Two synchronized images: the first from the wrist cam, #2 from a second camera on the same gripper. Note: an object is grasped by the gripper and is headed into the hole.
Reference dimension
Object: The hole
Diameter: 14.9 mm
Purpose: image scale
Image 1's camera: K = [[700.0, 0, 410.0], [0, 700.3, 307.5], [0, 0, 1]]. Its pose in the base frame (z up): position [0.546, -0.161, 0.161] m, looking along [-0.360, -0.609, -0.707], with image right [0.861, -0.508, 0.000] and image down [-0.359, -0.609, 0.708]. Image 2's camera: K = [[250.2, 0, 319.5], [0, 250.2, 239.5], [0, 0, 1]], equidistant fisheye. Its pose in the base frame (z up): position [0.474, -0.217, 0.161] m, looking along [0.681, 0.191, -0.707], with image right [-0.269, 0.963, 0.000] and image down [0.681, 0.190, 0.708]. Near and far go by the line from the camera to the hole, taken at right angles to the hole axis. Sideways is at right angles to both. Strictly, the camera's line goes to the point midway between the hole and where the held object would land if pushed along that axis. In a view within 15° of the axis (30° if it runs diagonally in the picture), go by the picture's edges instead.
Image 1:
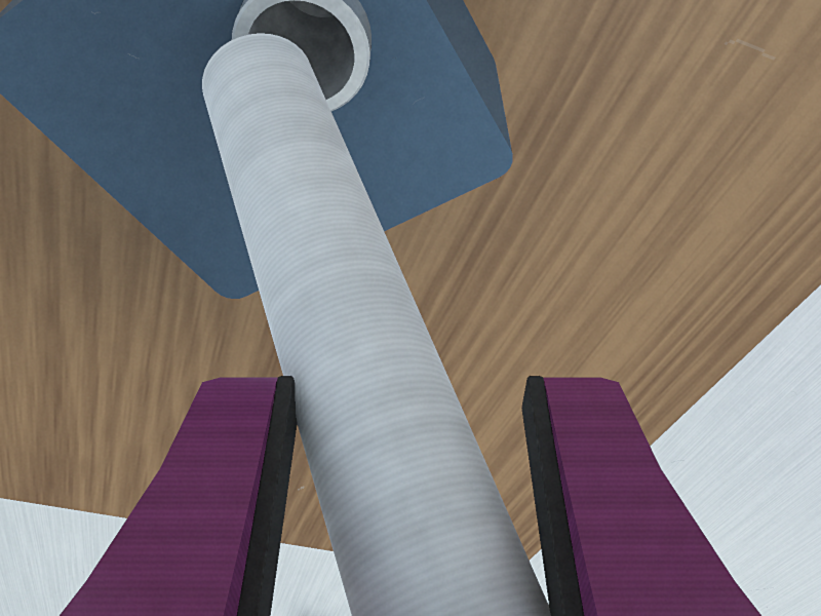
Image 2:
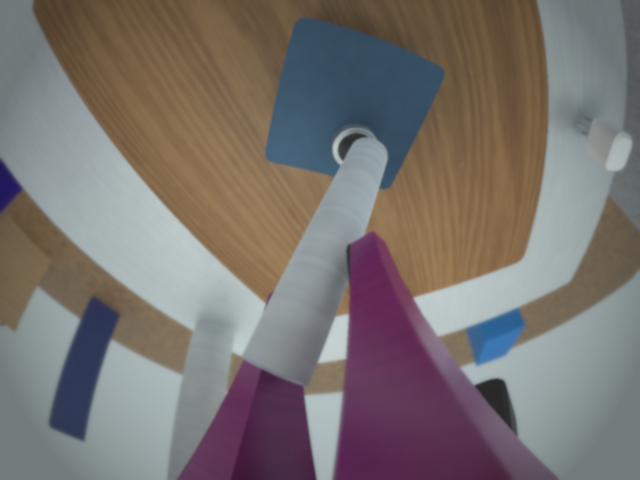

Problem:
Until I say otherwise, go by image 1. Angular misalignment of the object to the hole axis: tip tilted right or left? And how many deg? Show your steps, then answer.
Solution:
Tip at [258, 84]
50 mm back along its center line: [377, 412]
If it were straight, that would be at [161, 389]
The difference has a component of 218.1 px right
At about 11.88 px/mm, that's 218.1 / 11.88 = 18.4 mm
Its rear end leans asin(18.4 / 50) = 22° that way, so its tip points left
=> 22 deg left
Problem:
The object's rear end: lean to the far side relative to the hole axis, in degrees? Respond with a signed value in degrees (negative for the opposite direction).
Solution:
1
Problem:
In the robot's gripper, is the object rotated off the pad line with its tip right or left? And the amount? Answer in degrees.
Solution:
19 deg left
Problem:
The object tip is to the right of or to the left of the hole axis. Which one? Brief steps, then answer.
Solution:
Tip at [258, 84], hole at [300, 54]
Gap along the axis ≈ 9.5 mm
Pushed straight in, it lands at [269, 51]
Its miss has a component of 31.5 px left
Scale that way ≈ 7.46 px/mm
Offset = 31.5 / 7.46 = 4.2 mm
=> Left
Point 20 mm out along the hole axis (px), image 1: [282, 130]
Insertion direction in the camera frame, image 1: [0.00, -0.71, 0.71]
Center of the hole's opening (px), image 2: [355, 149]
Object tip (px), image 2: [368, 154]
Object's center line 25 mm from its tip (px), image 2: [351, 196]
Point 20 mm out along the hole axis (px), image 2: [362, 174]
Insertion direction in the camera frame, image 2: [0.00, -0.71, 0.71]
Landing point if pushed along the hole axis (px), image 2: [364, 144]
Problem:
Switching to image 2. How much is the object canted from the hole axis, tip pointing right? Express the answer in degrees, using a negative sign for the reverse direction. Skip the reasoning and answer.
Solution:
22
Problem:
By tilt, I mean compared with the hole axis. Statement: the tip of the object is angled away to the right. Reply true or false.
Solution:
true
